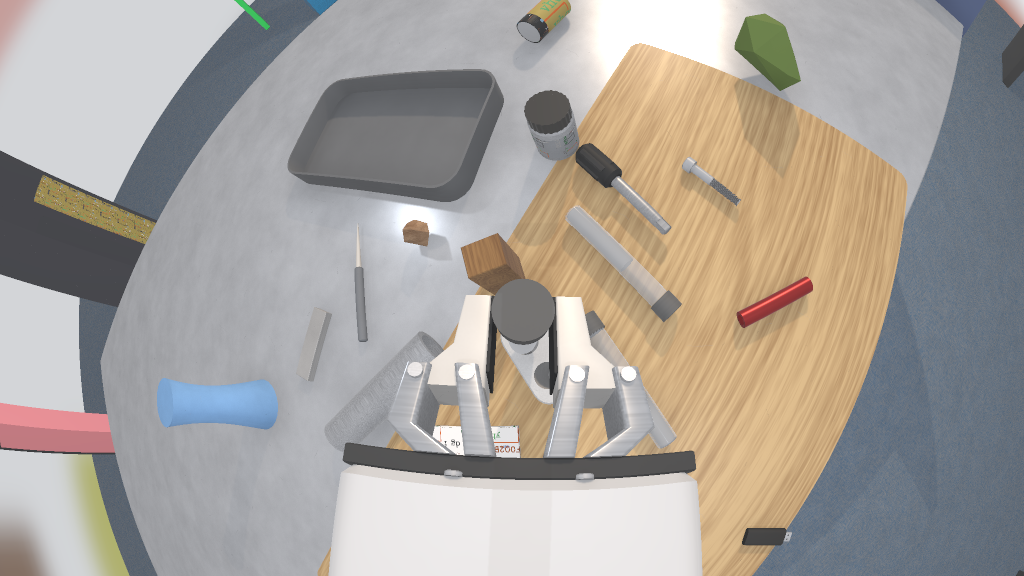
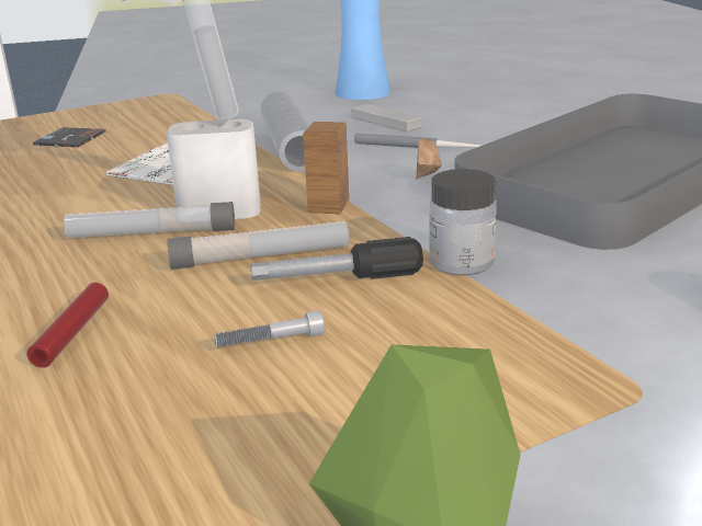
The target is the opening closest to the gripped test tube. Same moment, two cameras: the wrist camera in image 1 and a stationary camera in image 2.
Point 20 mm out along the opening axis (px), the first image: [516, 338]
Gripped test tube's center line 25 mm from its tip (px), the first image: [522, 336]
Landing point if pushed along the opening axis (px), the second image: [228, 124]
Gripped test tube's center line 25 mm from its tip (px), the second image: [218, 81]
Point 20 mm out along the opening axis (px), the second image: [226, 95]
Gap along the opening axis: 6.9 mm
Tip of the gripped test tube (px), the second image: [227, 114]
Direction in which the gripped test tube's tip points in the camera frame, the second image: [0.16, 0.78, 0.61]
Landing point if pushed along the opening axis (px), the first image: [525, 341]
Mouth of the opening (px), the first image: [525, 341]
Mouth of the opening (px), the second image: [229, 124]
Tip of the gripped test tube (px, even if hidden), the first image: [522, 340]

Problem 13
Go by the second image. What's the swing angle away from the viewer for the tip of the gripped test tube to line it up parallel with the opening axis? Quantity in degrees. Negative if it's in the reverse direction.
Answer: -11

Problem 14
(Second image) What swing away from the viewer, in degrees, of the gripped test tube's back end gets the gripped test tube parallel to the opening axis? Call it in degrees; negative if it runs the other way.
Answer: 11

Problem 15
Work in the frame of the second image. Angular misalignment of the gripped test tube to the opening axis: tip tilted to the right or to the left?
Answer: Right

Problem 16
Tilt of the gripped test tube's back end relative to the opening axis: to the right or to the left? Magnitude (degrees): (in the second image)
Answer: 9° left
